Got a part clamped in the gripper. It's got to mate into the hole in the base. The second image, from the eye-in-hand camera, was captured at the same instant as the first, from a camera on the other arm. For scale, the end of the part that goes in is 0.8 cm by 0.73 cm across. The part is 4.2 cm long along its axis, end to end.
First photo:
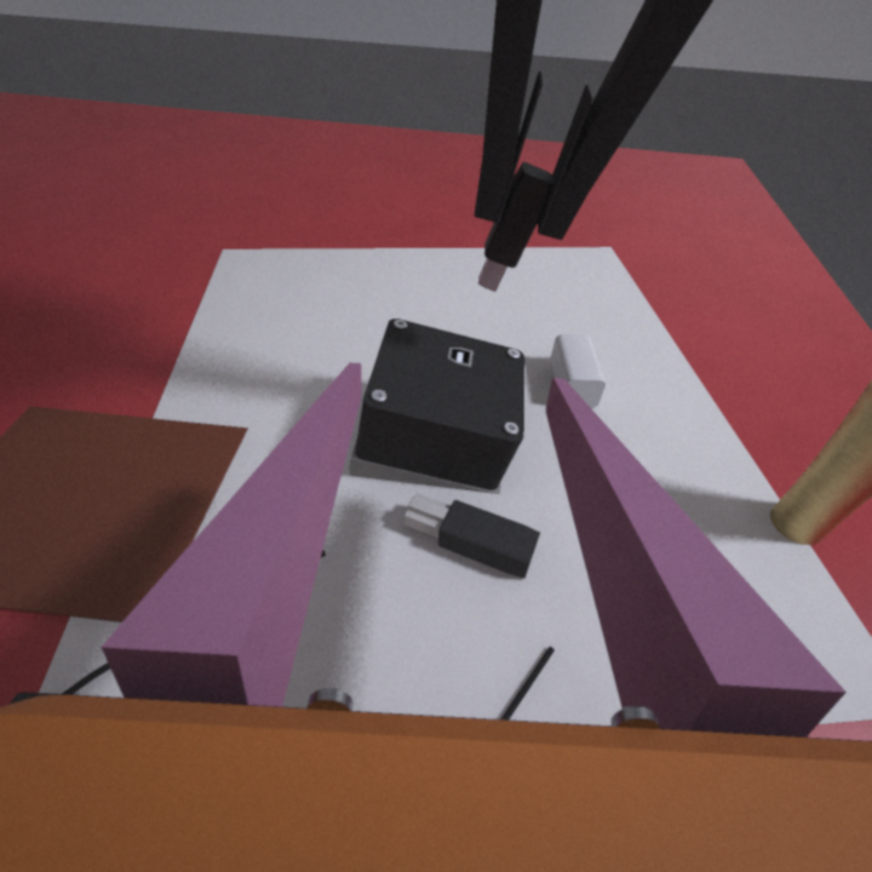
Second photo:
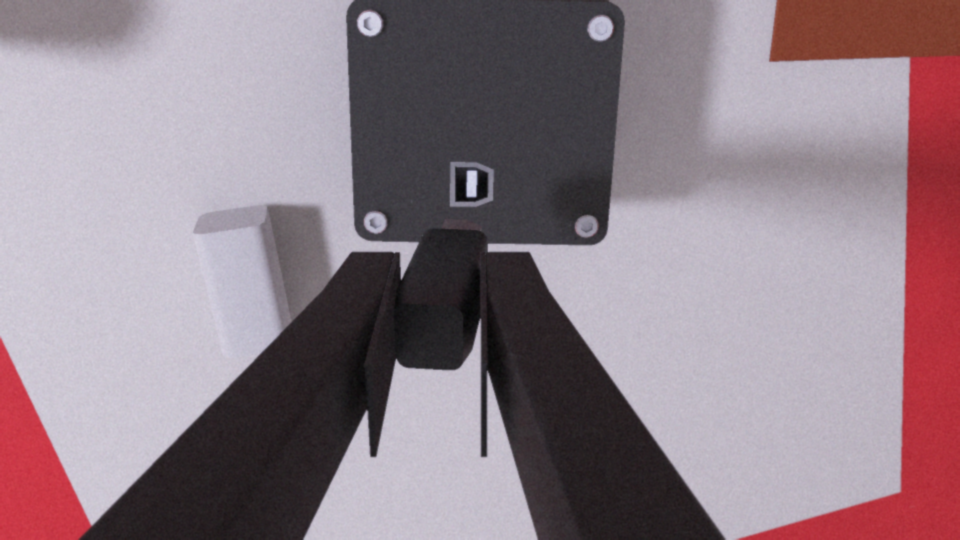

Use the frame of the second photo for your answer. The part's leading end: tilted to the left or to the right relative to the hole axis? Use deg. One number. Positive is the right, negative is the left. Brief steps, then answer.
Leading end at x=463, y=237
30 mm back along its center line: x=440, y=303
If it were straight, that would be at x=460, y=297
The difference has a component of 19.4 px to the left
At about 5.9 px/mm, that's 19.4 / 5.9 = 3.3 mm
Its back end leans asin(3.3 / 30) = 6° that way, so its leading end points to the right
=> 6

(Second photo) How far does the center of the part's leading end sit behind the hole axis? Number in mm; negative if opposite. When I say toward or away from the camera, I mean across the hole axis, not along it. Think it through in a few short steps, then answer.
The second photo: leading end at x=463, y=237, hole at x=471, y=184
The first photo: leading end at x=486, y=284, hole at x=460, y=355
Let g be the gap along the axis, d the offset away from the second photo's camera, and s the offset to the right in the second photo
s ≈ -1.3 mm
In the second photo it looks 10.7 mm out along the axis: 0.28 g + 0.96 d + 0.01 s = 10.7
In the first photo it looks 28.6 mm out along the axis: 0.8 g + 0.6 d - 0.04 s = 28.6
Solving: g = 35.0 mm, d = 1.0 mm
=> 1.0

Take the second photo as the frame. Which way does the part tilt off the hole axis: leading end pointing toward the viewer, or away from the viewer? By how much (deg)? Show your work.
If it were straight, the part would be seen about 20° from end-on
It's seen about 23° from end-on
Its back end leans 23 - 20 = 3° away from the viewer, so its leading end points toward the viewer
=> 3° toward

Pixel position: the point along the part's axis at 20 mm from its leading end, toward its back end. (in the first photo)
x=509, y=235

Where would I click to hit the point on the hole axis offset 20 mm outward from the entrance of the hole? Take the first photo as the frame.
x=472, y=317

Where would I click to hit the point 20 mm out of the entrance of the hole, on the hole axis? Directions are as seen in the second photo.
x=470, y=210

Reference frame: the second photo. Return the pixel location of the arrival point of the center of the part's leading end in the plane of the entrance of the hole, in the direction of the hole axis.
x=466, y=188

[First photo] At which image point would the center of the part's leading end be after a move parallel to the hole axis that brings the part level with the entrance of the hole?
x=463, y=355

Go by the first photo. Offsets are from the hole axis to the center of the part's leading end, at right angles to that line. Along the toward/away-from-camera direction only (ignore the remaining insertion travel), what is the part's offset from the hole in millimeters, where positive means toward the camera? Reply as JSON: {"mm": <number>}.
{"mm": -1.2}

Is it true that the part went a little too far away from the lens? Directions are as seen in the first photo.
Yes

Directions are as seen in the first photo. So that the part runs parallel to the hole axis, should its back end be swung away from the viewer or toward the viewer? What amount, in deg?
3° toward

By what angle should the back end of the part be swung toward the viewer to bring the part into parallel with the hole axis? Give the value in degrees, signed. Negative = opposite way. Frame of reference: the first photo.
3
